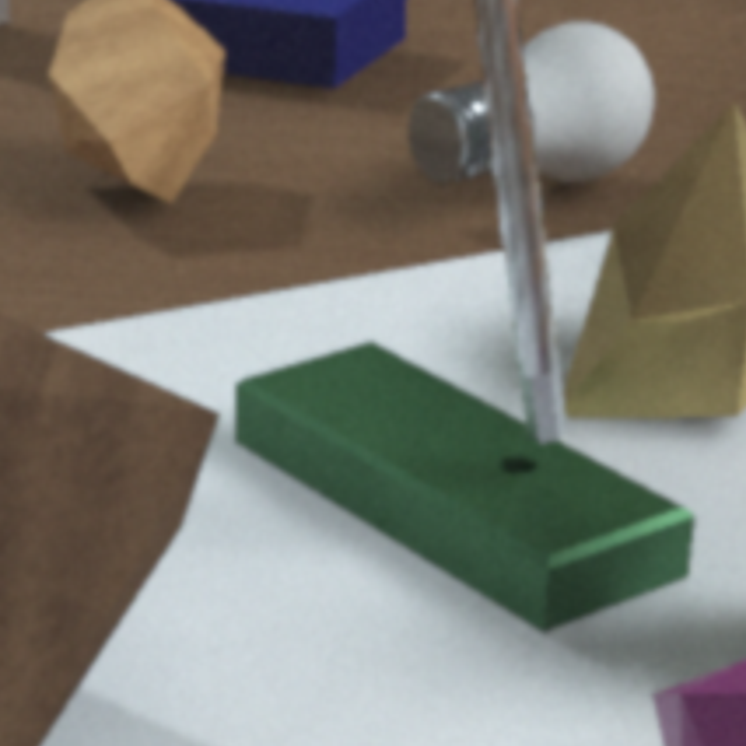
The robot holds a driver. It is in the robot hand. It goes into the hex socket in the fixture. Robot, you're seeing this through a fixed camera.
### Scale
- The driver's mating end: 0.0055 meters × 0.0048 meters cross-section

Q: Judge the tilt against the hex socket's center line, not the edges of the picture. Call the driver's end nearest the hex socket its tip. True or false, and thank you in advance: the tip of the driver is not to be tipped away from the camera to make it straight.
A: False
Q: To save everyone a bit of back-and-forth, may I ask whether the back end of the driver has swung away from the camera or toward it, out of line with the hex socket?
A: Away
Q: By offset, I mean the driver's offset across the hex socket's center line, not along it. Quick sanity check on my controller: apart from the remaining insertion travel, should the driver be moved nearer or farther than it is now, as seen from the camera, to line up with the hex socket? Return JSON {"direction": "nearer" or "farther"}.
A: {"direction": "farther"}
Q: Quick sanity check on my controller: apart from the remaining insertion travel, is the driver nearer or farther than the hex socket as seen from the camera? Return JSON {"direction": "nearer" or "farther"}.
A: {"direction": "nearer"}
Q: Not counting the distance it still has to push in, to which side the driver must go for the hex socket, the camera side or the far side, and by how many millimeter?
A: To the far side, 4.4 mm.
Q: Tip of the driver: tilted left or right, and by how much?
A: Right by 10°
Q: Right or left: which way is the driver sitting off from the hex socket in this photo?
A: right
